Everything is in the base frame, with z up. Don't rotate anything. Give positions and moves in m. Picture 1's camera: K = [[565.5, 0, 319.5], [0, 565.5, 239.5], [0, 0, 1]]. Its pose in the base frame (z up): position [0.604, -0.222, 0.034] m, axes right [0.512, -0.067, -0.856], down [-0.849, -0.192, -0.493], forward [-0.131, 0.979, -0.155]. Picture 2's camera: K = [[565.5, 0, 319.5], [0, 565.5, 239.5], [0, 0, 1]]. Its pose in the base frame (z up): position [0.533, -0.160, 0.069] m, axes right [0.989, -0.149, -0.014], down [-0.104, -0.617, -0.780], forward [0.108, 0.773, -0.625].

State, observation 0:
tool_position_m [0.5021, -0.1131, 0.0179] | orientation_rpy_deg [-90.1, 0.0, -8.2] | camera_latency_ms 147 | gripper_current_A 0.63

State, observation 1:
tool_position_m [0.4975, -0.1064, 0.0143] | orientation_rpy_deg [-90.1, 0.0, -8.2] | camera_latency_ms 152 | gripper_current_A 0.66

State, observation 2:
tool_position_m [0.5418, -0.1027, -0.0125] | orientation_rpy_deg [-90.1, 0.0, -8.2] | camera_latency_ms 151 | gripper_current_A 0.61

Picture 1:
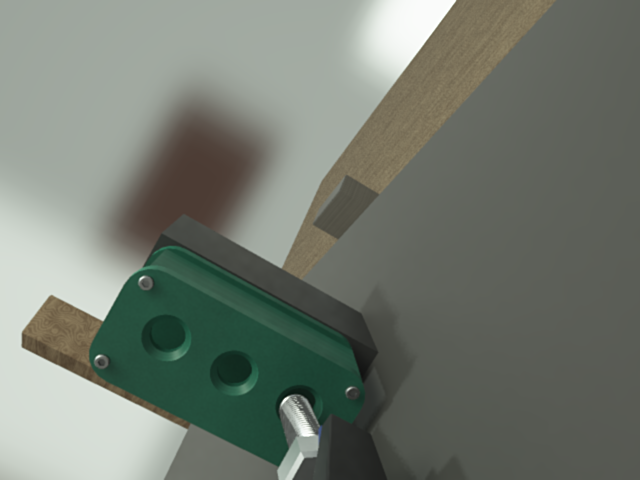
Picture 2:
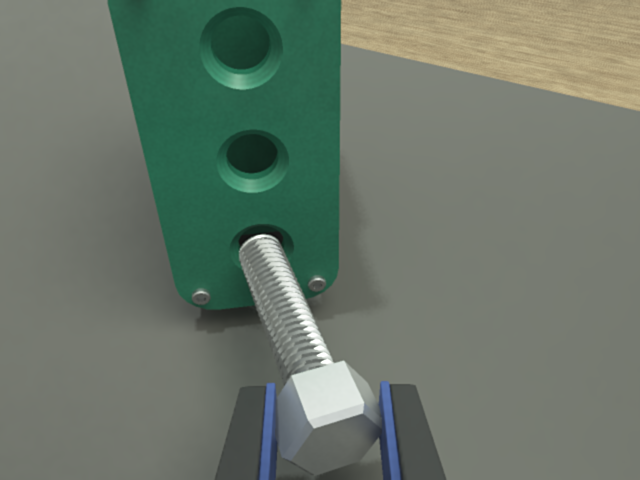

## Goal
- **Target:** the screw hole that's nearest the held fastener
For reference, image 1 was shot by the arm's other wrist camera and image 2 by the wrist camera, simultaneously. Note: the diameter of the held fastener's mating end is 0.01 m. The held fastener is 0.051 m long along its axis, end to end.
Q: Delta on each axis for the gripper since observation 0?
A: [0.0397, 0.0104, -0.0304]

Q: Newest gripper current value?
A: 0.61 A

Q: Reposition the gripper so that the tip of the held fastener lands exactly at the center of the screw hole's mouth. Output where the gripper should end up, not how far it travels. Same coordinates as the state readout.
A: [0.5423, -0.1008, -0.0137]
